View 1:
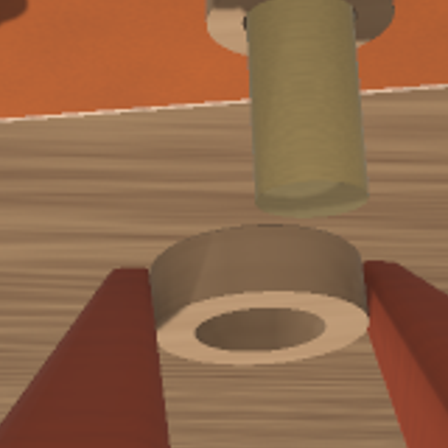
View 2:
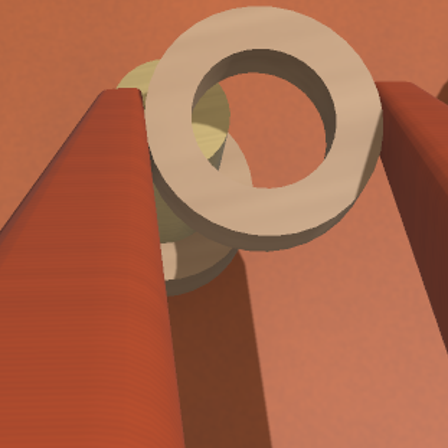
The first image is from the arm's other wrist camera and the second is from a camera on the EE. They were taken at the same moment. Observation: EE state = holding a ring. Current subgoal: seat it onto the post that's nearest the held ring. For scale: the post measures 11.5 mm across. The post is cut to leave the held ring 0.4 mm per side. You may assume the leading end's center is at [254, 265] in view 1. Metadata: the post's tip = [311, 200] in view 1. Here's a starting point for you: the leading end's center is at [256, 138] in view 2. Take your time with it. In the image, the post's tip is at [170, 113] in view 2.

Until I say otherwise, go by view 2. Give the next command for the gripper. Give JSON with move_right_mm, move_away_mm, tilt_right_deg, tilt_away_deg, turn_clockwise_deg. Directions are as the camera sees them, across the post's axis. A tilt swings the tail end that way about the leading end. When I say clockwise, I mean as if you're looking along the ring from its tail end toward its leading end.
{"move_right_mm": -8.2, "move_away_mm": 4.3, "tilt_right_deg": 0, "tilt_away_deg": 6, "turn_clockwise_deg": 0}
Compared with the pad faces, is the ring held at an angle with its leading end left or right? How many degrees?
0°
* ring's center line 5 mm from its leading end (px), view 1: [258, 315]
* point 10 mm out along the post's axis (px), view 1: [318, 295]
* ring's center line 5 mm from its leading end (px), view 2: [261, 122]
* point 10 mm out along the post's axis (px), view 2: [176, 69]
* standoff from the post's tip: 9 mm
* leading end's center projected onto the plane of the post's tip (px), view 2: [246, 173]
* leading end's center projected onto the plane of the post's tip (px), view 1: [250, 179]
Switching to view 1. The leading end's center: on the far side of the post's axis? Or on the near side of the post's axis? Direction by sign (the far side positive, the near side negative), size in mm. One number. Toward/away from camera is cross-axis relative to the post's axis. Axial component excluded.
-7
